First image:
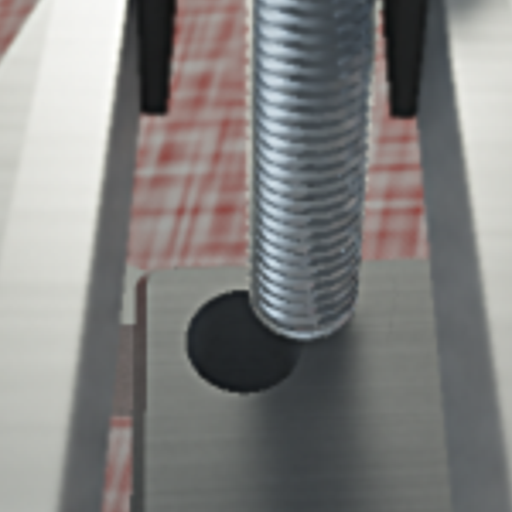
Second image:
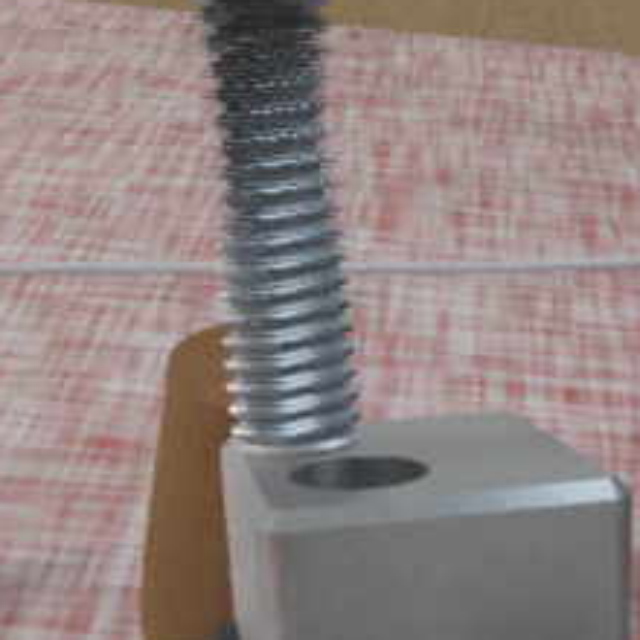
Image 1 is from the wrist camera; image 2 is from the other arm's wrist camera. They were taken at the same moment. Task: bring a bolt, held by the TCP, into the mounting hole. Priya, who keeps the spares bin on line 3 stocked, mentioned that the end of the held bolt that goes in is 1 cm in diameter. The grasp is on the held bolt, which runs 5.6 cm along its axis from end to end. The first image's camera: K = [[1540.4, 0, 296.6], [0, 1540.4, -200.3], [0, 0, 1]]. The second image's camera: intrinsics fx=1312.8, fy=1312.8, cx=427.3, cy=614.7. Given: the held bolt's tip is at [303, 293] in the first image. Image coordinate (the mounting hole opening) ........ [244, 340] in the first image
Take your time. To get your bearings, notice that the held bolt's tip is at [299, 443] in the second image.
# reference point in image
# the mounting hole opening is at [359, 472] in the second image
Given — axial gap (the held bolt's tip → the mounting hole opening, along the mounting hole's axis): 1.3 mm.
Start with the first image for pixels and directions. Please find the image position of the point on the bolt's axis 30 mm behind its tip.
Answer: [312, 52]
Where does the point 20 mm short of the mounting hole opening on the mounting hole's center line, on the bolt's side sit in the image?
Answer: [246, 191]
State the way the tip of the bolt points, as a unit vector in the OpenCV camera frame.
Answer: [-0.02, 0.81, 0.59]
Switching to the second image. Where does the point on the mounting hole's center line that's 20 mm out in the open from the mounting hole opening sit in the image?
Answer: [343, 180]
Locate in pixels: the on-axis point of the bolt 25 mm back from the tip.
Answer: [267, 84]
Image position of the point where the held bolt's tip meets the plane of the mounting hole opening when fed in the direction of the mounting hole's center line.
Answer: [300, 460]
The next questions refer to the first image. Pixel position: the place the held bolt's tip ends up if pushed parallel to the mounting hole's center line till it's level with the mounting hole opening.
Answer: [303, 302]
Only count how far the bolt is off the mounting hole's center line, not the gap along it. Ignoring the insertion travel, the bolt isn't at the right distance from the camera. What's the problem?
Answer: It's too far from the camera.
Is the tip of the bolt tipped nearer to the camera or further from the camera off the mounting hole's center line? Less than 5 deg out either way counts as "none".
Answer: none
